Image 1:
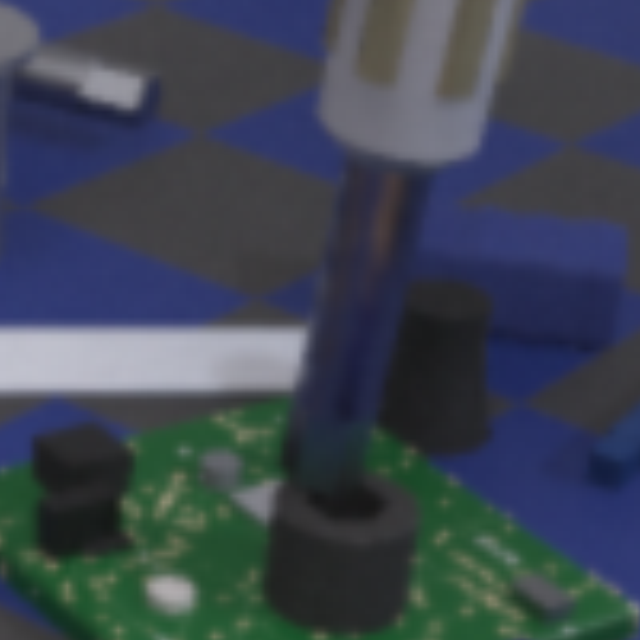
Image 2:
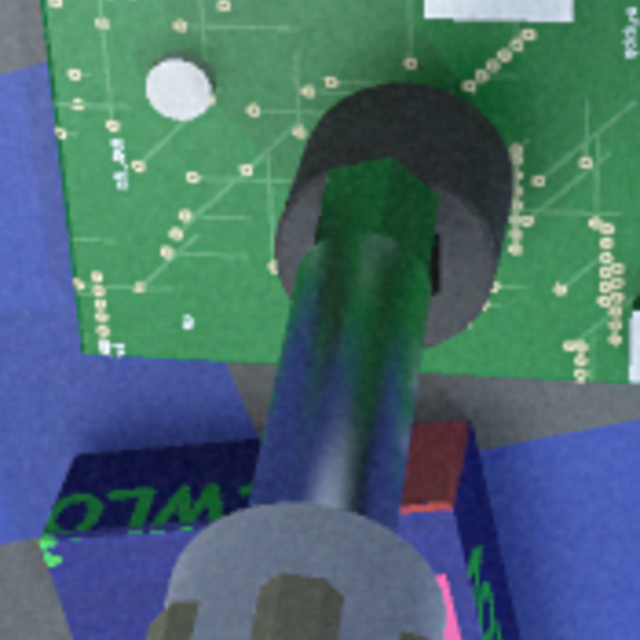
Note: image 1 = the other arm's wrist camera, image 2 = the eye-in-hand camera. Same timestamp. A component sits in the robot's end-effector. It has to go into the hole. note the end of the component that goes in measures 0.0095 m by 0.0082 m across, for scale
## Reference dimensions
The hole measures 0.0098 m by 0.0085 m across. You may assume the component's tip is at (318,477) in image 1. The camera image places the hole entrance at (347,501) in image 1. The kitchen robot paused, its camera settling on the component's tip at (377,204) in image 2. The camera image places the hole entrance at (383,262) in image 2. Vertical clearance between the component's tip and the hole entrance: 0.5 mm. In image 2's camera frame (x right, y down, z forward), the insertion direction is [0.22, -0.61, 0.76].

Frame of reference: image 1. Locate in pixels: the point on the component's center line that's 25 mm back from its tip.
(364,276)

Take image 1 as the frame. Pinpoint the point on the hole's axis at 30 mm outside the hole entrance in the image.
(380,248)

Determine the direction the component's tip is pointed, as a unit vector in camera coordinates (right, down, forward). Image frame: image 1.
[-0.16, 0.78, 0.61]

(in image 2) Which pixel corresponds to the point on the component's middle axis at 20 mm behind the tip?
(347,377)

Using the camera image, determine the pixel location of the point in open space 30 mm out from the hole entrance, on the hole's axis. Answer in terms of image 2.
(314,503)

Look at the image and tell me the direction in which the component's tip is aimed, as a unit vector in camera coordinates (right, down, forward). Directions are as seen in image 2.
[0.17, -0.68, 0.72]

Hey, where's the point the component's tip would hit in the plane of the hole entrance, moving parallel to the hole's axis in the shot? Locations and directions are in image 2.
(378,201)

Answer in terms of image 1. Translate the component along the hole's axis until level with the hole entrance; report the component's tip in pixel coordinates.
(317,481)

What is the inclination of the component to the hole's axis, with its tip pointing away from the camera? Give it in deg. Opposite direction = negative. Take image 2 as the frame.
-3.9

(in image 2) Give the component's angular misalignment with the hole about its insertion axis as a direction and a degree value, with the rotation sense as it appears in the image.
clockwise 15.1 deg

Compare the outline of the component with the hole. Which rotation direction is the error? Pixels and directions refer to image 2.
Clockwise

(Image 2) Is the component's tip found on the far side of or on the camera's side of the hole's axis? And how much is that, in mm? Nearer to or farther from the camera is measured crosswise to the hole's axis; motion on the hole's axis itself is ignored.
4.9 mm to the camera's side

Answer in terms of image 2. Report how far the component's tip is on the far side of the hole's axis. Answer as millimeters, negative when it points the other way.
-4.9

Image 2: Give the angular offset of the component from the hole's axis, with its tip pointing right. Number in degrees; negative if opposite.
-3.8

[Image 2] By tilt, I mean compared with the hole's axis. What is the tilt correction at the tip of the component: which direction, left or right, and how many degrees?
Right, 3.8°

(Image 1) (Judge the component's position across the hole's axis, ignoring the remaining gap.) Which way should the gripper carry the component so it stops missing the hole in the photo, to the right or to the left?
It should carry it to the right.

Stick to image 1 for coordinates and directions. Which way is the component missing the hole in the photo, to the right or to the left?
It's missing it to the left.
